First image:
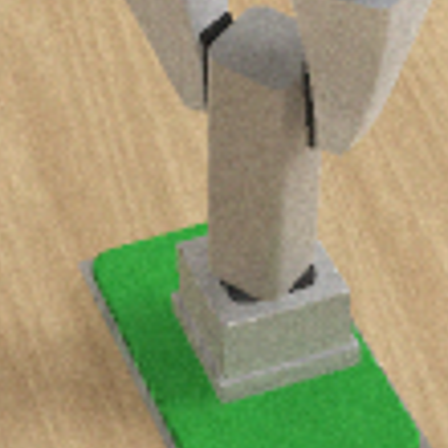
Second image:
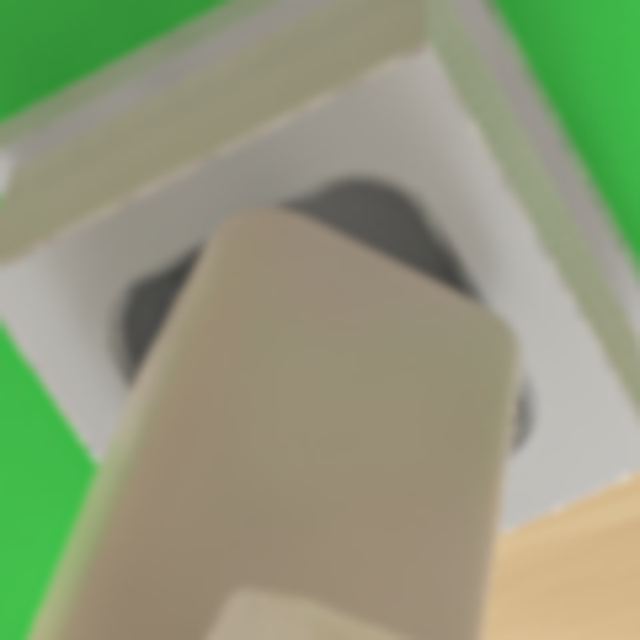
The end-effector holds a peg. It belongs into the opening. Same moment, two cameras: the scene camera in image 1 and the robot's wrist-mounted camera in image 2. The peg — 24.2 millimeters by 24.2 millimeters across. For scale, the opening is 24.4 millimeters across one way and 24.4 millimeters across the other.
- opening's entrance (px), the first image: [261, 265]
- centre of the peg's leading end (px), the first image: [261, 260]
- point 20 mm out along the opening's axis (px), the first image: [259, 211]
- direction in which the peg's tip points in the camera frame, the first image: [0.04, 0.65, 0.76]
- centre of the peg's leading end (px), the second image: [320, 387]
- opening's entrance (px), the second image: [322, 372]
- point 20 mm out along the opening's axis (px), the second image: [314, 514]
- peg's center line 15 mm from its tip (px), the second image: [287, 505]
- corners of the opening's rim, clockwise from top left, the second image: [94, 312], [389, 163], [547, 431], [261, 563]
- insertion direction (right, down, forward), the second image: [0.05, -0.45, 0.89]
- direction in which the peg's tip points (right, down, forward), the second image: [0.17, -0.50, 0.85]
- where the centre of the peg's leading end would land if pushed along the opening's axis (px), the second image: [321, 372]
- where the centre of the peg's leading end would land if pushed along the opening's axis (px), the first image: [261, 266]

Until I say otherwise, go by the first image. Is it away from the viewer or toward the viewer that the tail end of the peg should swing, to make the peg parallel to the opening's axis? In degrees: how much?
8° away

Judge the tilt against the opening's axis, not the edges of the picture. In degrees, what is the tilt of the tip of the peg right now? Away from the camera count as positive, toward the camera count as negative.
+8°

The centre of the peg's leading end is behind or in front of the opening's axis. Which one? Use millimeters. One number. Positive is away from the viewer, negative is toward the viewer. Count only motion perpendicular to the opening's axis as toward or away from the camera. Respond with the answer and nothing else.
-0.1

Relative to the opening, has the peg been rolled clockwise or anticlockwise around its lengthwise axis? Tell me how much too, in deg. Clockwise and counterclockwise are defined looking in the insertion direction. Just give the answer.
35° anticlockwise

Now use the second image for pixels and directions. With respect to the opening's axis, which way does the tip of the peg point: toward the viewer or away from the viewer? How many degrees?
4° toward

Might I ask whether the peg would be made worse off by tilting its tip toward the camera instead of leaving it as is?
Yes
